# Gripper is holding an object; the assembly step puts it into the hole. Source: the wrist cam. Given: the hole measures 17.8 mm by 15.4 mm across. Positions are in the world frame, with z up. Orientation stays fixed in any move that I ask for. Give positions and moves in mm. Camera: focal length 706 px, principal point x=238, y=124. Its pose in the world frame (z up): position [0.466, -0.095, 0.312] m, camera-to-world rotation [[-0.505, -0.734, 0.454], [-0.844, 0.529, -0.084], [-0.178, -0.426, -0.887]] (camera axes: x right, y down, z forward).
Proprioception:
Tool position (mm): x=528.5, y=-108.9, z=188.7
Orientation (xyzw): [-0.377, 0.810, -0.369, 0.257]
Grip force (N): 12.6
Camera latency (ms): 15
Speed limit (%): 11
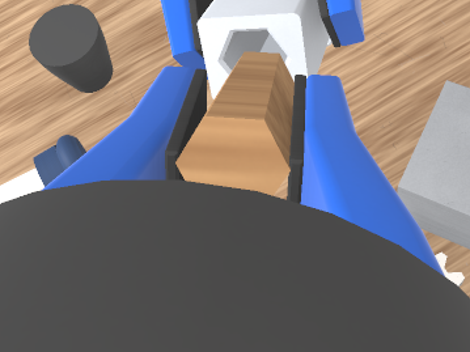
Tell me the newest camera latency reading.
15 ms
